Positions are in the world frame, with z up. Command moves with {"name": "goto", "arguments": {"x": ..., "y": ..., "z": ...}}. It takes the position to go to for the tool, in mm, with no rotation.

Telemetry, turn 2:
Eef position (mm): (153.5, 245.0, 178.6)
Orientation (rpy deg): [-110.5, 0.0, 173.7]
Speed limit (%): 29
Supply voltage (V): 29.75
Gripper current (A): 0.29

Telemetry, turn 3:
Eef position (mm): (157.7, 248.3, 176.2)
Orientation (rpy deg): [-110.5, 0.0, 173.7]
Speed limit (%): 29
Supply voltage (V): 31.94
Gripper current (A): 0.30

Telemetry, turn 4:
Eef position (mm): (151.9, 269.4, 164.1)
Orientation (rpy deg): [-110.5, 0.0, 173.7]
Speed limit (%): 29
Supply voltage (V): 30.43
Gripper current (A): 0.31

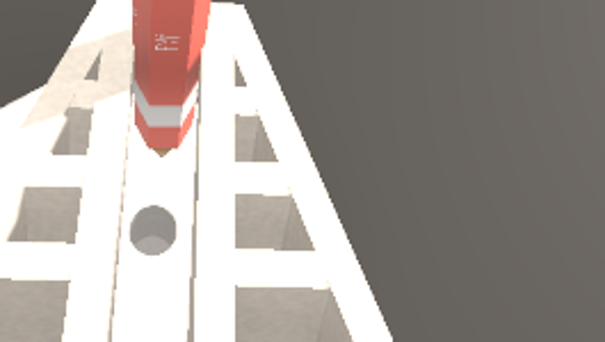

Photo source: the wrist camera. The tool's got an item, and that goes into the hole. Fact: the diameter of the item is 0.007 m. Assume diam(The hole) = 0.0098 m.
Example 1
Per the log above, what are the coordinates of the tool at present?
(151.9, 269.4, 164.1)

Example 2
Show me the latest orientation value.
[-110.5, 0.0, 173.7]

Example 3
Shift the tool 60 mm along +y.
{"name": "goto", "arguments": {"x": 151.9, "y": 329.4, "z": 164.1}}
